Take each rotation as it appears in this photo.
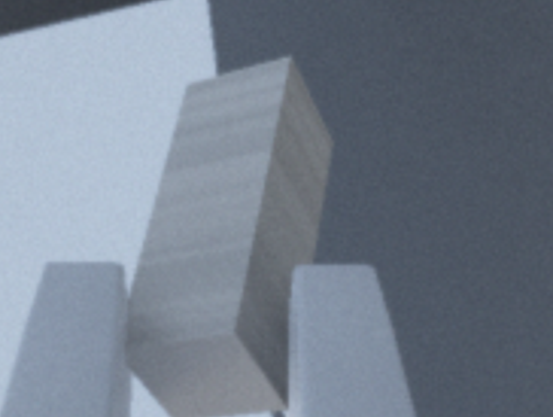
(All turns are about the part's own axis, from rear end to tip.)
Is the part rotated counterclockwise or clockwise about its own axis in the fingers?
counterclockwise
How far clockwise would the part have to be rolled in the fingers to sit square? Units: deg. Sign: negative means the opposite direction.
26
